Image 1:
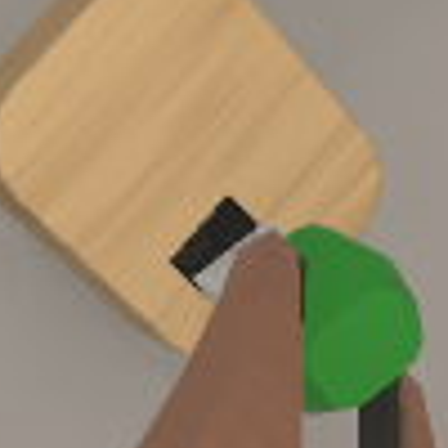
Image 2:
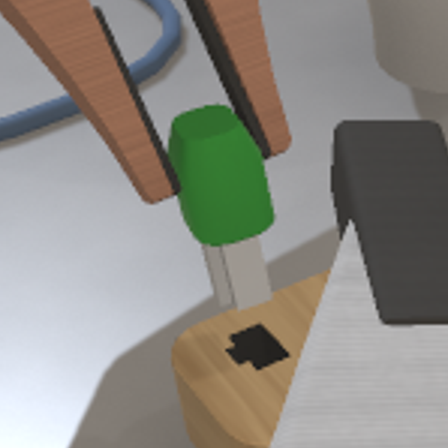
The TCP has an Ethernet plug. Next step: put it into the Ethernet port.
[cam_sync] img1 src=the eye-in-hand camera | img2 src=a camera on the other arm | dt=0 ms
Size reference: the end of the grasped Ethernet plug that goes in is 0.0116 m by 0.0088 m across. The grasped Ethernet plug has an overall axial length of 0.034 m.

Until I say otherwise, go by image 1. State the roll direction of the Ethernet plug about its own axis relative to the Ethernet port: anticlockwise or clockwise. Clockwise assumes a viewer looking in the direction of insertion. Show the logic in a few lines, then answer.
Across its tip, its midline runs from [206, 298] to [278, 241]
Matched to the Ethernet port, that would run from [210, 303] to [274, 235]
So it's rolled about 10° clockwise
Answer: clockwise

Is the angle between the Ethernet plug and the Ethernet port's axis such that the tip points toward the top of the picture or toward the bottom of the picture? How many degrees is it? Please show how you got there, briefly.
Tip at [242, 269]
30 mm back along its center line: [350, 338]
If it were straight, that would be at [364, 310]
The difference has a component of 30.9 px toward the bottom of the picture
At about 9.59 px/mm, that's 30.9 / 9.59 = 3.2 mm
Its rear end leans asin(3.2 / 30) = 6° that way, so its tip points toward the top of the picture
Answer: 6° up

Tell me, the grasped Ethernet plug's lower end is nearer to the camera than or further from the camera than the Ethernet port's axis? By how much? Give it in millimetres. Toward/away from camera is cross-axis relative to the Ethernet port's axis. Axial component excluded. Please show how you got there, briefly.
Image 1: tip at [242, 269], Ethernet port at [216, 245]
Image 2: tip at [246, 291], Ethernet port at [259, 346]
Let g be the gap along the axis, d the offset away from image 1's camera, and s the offset downward in image 1
s ≈ 1.9 mm
In image 1 it looks 4.0 mm out along the axis: 0.42 g + 0.91 d - 0.01 s = 4.0
In image 2 it looks 10.2 mm out along the axis: 0.78 g - 0.46 d + 0.42 s = 10.2
Solving: g = 11.5 mm, d = -0.9 mm
Answer: 0.9 mm nearer

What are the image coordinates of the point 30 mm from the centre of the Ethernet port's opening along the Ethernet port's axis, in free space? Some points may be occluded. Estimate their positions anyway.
[324, 279]

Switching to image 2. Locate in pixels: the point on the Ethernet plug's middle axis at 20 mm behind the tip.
[223, 194]

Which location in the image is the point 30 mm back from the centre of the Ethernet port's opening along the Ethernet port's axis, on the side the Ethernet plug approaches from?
[238, 210]

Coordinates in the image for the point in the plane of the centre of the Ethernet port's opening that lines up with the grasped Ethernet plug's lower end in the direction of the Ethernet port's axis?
[253, 340]

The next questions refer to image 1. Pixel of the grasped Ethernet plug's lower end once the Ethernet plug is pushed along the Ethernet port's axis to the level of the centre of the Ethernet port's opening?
[205, 257]
